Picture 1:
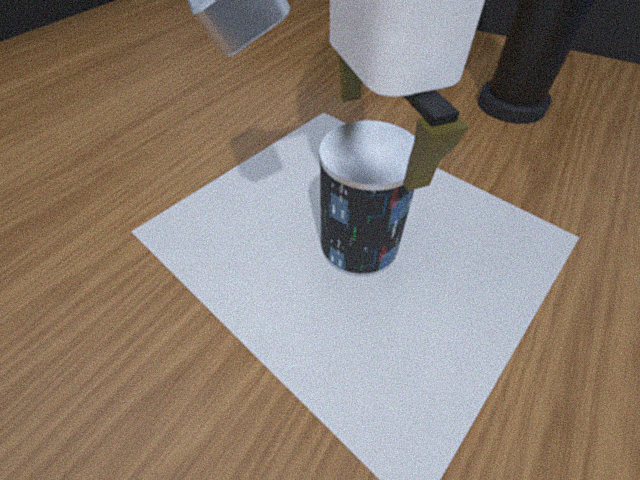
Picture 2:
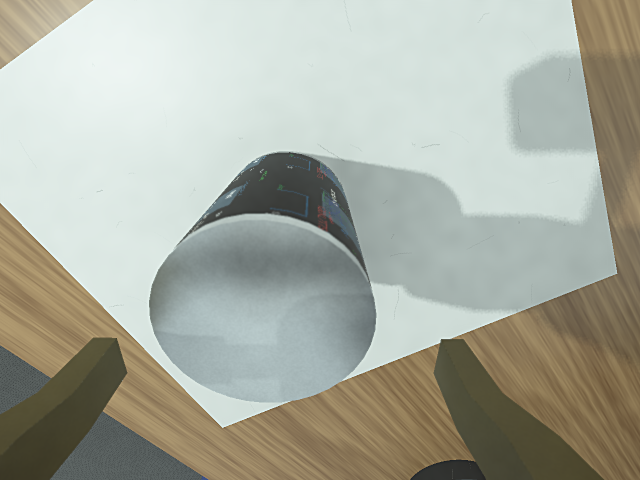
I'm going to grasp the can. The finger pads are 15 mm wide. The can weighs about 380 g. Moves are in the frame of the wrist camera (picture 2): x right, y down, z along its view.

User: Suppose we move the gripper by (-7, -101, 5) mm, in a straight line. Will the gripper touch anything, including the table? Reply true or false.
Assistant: false

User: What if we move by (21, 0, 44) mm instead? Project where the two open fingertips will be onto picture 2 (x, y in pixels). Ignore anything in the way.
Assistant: (226, 322) and (448, 323)

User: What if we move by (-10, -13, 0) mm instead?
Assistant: (91, 314) and (407, 316)
